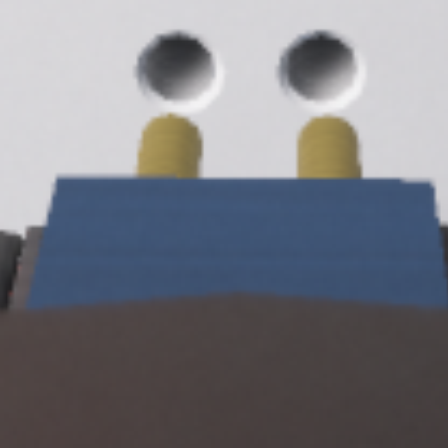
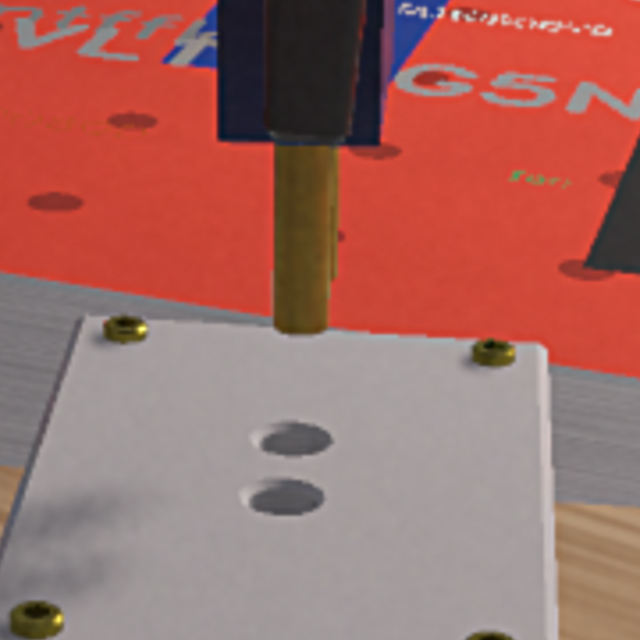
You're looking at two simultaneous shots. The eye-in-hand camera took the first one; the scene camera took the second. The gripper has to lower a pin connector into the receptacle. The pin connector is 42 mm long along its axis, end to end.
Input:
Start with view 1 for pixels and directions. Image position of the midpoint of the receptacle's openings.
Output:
(250, 72)
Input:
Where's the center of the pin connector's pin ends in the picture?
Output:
(249, 142)
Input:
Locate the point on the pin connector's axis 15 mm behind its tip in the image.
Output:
(245, 240)
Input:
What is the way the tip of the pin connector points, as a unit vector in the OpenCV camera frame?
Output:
[0.02, -0.50, 0.87]
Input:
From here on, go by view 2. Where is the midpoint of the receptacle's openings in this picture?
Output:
(287, 467)
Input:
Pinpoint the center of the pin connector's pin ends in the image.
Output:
(305, 300)
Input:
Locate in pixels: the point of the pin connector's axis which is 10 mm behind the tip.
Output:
(307, 189)
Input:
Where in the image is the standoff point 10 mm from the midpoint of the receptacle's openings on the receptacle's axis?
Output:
(291, 363)
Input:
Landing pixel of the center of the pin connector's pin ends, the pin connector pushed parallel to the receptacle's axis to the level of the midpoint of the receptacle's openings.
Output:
(298, 467)
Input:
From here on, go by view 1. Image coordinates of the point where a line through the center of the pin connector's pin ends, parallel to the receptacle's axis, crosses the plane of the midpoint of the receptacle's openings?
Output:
(250, 61)
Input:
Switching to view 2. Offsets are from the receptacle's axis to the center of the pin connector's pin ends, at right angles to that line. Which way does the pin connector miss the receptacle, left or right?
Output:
right
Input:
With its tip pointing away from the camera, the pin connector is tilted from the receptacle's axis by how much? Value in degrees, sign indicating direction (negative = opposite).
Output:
-1
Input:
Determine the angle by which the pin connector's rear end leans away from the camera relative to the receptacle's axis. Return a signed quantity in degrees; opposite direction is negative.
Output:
1
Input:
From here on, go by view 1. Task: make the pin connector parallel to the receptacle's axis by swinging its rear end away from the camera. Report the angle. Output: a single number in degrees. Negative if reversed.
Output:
-2
